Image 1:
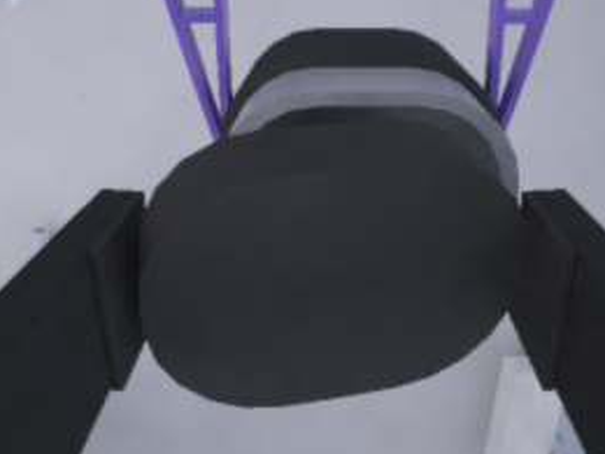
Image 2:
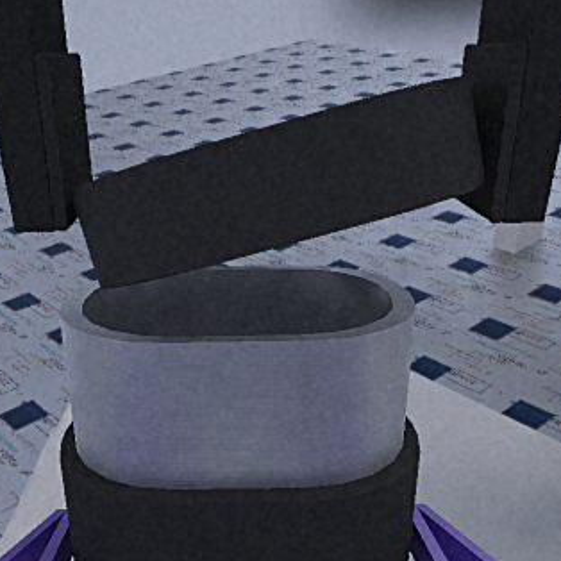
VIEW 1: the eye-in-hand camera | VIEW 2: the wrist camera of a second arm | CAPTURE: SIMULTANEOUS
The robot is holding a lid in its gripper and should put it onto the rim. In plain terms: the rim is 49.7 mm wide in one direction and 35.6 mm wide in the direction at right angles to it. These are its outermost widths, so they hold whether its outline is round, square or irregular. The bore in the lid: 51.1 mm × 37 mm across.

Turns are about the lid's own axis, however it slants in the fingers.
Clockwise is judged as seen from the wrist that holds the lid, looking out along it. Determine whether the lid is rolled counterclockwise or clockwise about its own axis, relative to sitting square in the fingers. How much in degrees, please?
1 degree clockwise
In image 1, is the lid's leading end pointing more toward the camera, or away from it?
away
